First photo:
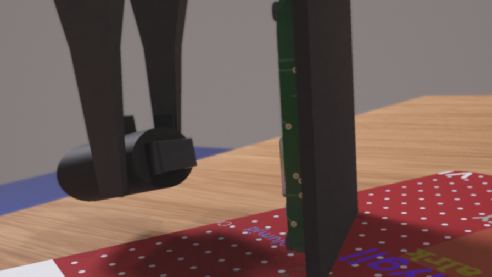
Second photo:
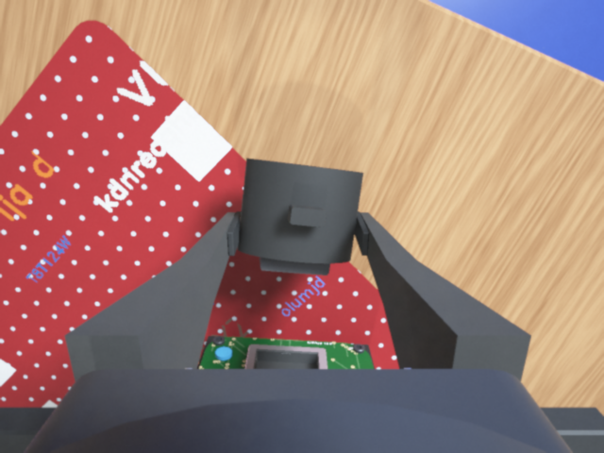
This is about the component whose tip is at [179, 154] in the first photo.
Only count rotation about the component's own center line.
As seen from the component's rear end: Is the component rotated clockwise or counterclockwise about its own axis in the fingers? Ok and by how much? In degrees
8 degrees counterclockwise
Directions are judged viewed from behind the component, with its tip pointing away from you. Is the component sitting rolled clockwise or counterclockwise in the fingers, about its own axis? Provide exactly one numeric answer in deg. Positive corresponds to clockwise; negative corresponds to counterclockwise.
-8
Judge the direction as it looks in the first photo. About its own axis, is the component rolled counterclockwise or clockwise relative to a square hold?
Clockwise
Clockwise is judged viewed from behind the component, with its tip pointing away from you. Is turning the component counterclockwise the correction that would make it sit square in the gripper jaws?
No
